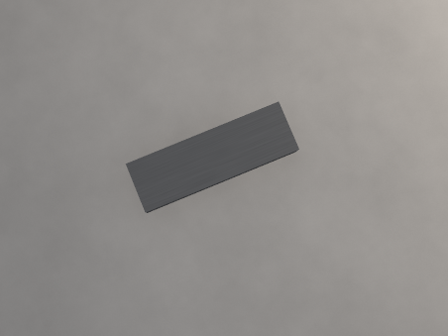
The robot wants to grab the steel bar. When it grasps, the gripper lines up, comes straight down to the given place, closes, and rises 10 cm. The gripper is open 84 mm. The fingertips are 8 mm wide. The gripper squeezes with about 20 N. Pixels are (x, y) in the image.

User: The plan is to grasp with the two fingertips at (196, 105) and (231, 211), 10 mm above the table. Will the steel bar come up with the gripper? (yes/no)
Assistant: yes
